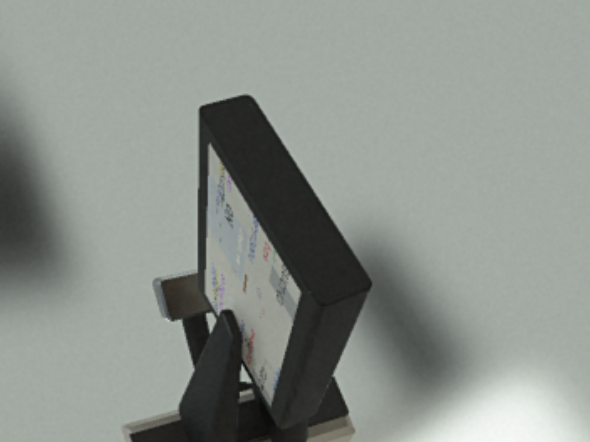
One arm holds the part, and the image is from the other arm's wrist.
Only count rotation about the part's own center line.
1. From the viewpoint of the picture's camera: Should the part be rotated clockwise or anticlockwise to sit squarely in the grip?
Clockwise
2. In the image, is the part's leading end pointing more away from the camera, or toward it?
Toward
